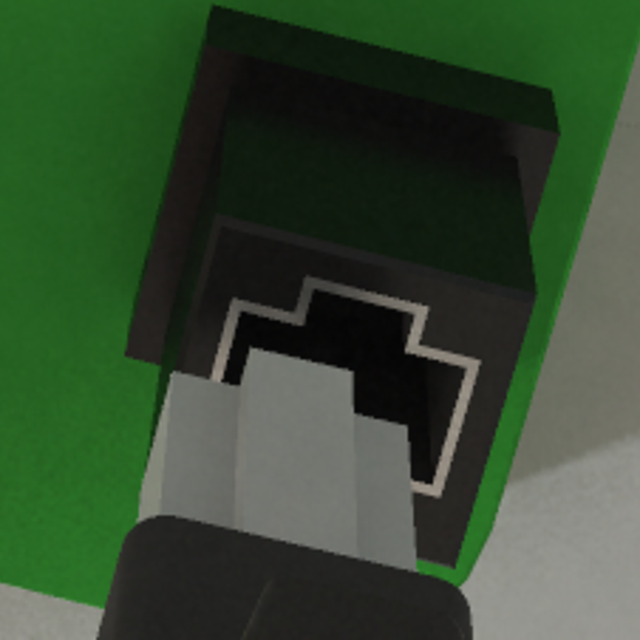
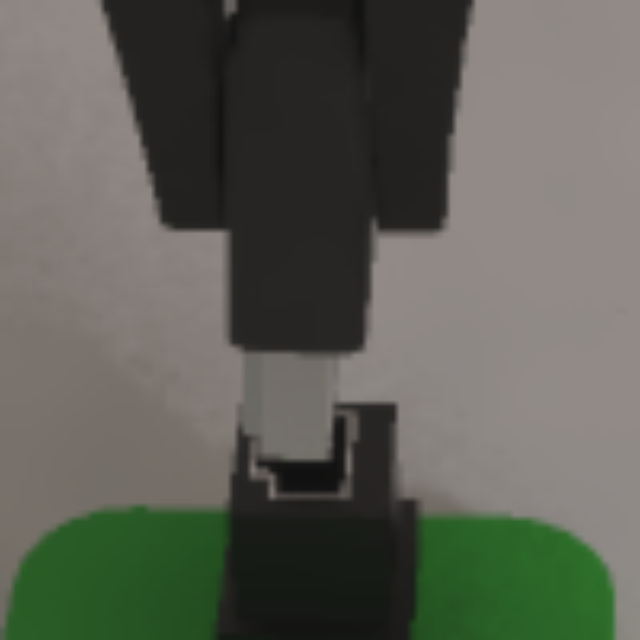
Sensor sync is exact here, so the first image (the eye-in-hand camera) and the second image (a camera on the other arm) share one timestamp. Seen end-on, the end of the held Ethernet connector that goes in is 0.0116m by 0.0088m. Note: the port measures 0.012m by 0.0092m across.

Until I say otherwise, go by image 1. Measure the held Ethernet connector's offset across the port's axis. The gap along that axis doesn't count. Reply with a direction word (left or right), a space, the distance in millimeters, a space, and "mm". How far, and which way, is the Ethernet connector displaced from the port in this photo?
left 3.1 mm

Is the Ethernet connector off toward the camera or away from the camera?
toward the camera

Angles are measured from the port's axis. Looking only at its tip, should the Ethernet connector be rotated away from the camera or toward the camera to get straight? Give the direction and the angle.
Away from the camera, 2.5°
